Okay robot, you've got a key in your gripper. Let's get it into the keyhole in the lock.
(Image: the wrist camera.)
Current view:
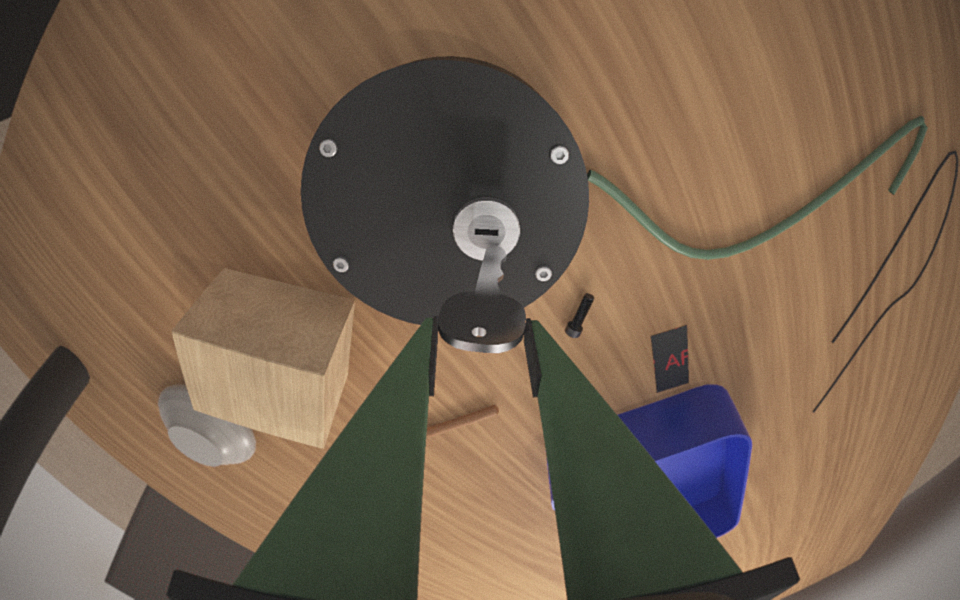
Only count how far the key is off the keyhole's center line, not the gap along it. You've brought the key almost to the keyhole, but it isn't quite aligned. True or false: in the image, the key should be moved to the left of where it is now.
True
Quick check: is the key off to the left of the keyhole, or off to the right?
It's off to the right.
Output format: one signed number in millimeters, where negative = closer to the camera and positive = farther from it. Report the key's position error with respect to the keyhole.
7.0
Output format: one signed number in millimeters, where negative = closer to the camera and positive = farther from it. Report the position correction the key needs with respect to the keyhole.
-7.0
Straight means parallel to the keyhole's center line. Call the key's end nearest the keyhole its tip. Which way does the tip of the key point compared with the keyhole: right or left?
Right
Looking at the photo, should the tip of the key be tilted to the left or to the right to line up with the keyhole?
To the left.
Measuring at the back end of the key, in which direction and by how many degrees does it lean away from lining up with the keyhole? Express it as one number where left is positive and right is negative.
+7°
